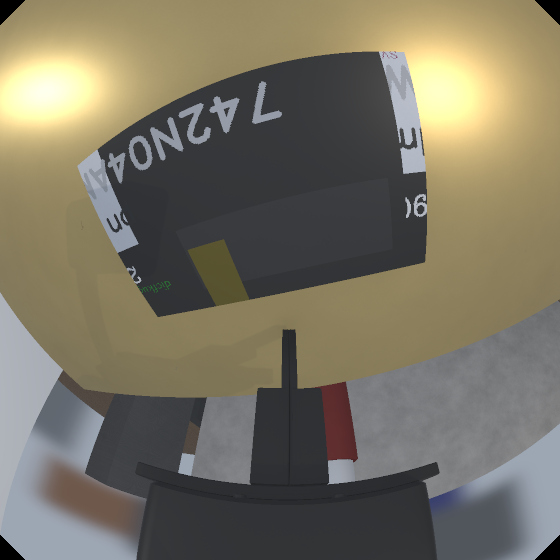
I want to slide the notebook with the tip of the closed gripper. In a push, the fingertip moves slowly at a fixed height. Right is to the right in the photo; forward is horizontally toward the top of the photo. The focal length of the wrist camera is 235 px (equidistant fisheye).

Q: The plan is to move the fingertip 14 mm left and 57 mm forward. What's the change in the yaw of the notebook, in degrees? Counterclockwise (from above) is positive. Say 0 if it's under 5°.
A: 0
